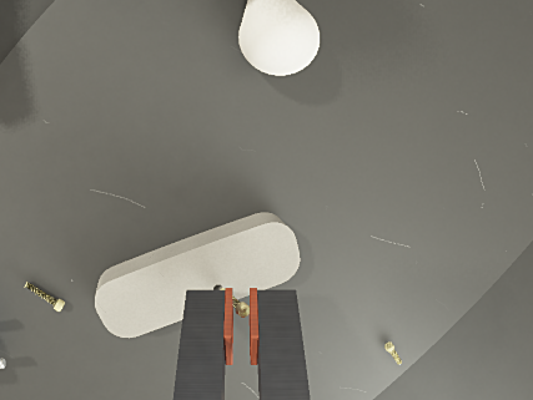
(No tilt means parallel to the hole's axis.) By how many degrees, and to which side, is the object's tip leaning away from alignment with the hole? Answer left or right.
15.8 degrees, left

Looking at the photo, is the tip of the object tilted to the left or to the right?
To the left.

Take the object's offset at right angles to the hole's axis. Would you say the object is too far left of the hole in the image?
No

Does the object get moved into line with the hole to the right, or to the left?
left
